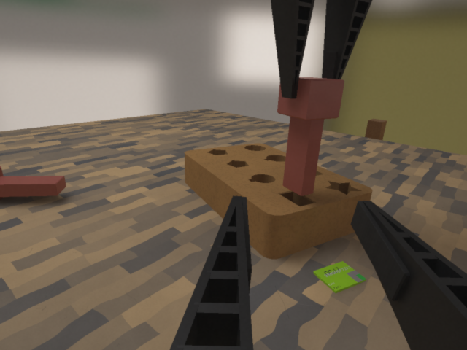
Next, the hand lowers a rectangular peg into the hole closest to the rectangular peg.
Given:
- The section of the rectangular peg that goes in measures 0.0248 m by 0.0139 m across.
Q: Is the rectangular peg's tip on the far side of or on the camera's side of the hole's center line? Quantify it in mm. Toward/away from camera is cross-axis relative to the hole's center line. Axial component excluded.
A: Hard to tell from this view: somewhere between 4 mm to the camera's side and 6 mm to the far side. A closer look or another angle would help.
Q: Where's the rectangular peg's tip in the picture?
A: (297, 189)
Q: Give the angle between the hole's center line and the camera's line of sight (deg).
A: 66
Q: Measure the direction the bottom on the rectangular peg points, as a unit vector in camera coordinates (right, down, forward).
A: [-0.04, 0.94, 0.35]
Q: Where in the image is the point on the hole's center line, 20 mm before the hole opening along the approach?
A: (299, 177)
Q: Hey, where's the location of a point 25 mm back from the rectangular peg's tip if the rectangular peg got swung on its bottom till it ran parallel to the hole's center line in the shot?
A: (300, 163)
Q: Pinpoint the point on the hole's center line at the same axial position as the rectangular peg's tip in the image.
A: (297, 190)
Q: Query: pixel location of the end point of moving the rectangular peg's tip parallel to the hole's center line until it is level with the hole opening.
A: (296, 197)
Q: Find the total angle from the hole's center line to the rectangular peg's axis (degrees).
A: 0
